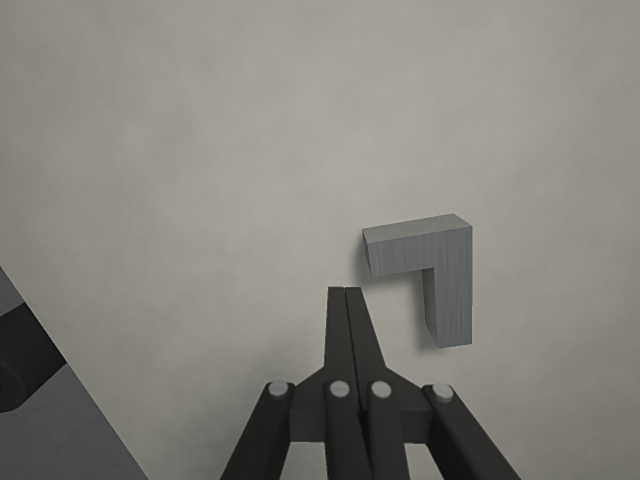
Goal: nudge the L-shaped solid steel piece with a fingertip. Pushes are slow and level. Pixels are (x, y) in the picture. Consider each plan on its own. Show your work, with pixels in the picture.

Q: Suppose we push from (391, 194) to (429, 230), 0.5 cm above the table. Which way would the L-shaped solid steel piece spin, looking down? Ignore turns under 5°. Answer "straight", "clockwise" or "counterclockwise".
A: Center of mass: (430, 271)
Looking along the push, its line passes 2.5 cm left of the center of mass.
Pushing on the left turns it clockwise.
Answer: clockwise

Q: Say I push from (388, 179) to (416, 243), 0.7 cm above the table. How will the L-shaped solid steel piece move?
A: Center of mass: (430, 271)
Looking along the push, its line passes 0.1 cm right of the center of mass.
That leaves almost no lever to turn it.
Answer: It slides along with almost no turn.

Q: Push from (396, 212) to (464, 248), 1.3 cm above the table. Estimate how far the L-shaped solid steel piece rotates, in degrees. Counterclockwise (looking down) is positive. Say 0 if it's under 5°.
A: Center of mass: (430, 271)
Looking along the push, its line passes 3.1 cm left of the center of mass.
Pushing on the left turns it clockwise.
Answer: -18

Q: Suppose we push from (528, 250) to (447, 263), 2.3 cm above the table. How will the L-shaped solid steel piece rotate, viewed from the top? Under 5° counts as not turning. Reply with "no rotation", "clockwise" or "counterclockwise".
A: Center of mass: (430, 271)
Looking along the push, its line passes 0.9 cm right of the center of mass.
Pushing on the right turns it counterclockwise.
Answer: counterclockwise

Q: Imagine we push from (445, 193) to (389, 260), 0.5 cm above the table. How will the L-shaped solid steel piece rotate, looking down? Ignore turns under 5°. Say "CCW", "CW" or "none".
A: Center of mass: (430, 271)
Looking along the push, its line passes 3.1 cm right of the center of mass.
Pushing on the right turns it counterclockwise.
Answer: CCW

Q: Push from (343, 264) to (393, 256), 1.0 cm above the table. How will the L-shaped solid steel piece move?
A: Center of mass: (430, 271)
Looking along the push, its line passes 1.6 cm left of the center of mass.
Pushing on the left turns it clockwise.
Answer: It slides, and turns clockwise by about 10° (seen from above).

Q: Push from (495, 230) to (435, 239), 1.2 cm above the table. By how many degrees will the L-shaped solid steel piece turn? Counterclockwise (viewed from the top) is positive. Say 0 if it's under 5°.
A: Center of mass: (430, 271)
Looking along the push, its line passes 2.7 cm right of the center of mass.
Pushing on the right turns it counterclockwise.
Answer: 22

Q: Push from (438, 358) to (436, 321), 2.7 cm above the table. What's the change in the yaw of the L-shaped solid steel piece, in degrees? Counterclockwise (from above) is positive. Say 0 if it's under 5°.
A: Center of mass: (430, 271)
The line of the push goes through the center of mass.
That leaves almost no lever to turn it.
Answer: 0
